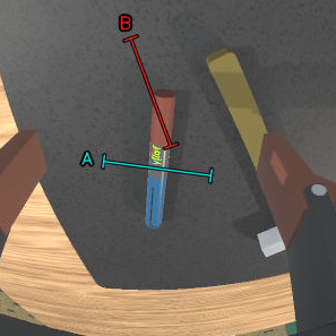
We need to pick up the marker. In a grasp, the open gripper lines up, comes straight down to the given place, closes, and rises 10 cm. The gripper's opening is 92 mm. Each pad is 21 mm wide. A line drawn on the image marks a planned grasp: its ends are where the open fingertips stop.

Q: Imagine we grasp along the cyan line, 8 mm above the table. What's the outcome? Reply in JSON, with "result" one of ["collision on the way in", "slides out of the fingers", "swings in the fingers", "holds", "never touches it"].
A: {"result": "holds"}
